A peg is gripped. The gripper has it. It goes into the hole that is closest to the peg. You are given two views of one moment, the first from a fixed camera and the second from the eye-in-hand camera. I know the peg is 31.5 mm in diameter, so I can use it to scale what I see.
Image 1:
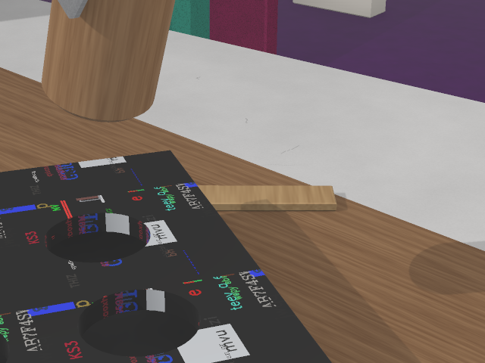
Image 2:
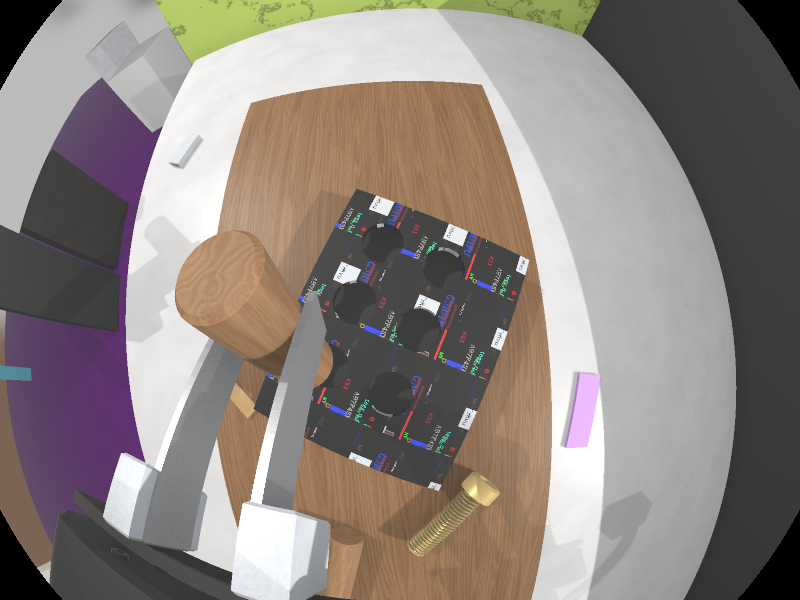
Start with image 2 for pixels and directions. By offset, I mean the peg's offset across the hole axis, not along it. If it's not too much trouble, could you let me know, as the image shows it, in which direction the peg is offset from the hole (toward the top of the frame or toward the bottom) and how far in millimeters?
Toward the top of the frame, 3.8 mm
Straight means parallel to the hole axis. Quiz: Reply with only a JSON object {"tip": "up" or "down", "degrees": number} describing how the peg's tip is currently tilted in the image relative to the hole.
{"tip": "down", "degrees": 17}
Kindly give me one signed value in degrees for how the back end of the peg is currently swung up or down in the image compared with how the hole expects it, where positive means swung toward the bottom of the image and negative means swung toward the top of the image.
-17°
